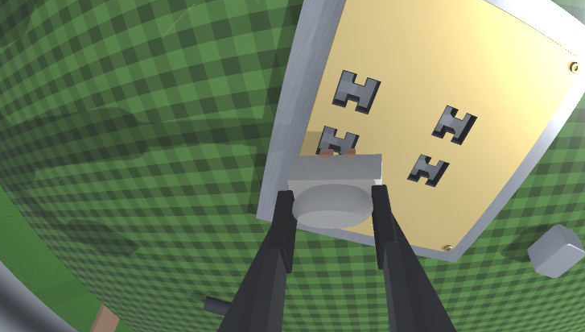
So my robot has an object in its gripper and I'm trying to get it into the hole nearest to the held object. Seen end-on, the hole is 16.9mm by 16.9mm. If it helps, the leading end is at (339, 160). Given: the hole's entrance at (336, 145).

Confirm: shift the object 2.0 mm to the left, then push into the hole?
No. Swing the object's rear end 2 deg to the right and 9 deg further from the camera, pivoting on its leading end. Turn it 21 deg clockwise, as seen from its rear end. Then make that move, and slide it straight in.
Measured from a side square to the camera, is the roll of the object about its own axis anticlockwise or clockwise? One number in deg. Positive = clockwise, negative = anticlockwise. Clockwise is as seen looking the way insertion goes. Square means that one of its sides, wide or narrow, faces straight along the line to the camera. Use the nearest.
-11
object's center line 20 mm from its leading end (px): (336, 181)
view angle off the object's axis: 27 deg
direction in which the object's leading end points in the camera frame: [0.09, -0.51, 0.85]
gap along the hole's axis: 12.8 mm
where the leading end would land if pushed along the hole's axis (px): (340, 146)
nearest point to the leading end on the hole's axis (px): (335, 159)
